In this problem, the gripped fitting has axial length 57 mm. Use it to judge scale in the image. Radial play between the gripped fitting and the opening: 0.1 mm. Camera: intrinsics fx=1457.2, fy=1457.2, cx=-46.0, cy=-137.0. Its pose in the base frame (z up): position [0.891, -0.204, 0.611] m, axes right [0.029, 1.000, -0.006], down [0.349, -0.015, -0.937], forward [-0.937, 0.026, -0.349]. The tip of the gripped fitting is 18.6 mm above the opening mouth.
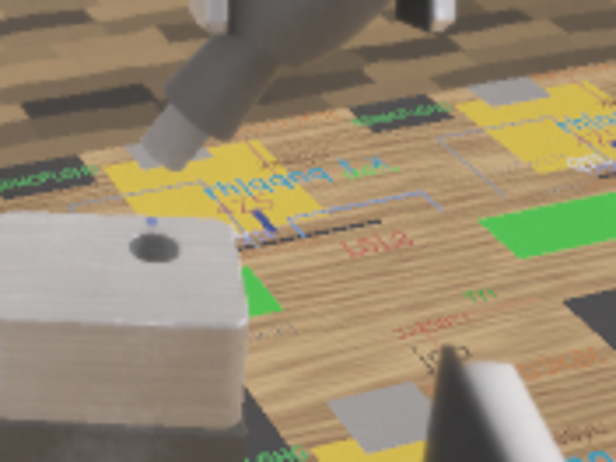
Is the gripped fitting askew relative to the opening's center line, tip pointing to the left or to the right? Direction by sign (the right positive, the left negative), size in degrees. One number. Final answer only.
-34.0
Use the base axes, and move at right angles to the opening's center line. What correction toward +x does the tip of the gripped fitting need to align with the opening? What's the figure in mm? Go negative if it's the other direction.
-1.5
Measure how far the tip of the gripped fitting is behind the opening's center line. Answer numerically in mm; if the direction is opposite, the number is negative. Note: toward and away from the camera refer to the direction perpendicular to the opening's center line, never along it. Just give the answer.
-1.4
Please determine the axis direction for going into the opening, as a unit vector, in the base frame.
[0.00, 0.00, -1.00]
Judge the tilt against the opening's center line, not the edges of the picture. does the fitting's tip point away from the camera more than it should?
no
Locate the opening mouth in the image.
(154, 247)
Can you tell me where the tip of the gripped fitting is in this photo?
(161, 154)
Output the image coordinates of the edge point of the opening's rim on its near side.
(153, 262)
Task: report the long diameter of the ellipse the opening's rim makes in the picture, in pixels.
51 px
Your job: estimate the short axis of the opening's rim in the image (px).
29 px
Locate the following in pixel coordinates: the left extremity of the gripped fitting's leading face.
(141, 140)
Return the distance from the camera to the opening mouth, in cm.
25.3 cm
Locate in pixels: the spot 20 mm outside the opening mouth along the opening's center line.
(159, 142)
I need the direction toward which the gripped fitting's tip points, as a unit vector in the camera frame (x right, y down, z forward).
[-0.56, 0.78, 0.27]
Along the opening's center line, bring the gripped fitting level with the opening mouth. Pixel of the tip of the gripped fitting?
(156, 252)
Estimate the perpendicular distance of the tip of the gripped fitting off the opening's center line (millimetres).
1.5 mm
